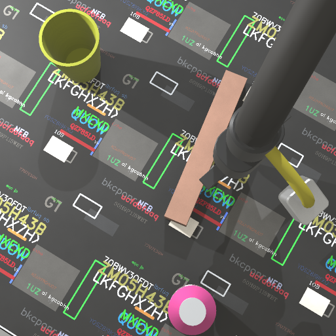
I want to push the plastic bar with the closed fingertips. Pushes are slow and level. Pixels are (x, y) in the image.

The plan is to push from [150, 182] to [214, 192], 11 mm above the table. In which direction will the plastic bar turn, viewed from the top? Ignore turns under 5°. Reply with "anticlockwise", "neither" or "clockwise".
anticlockwise
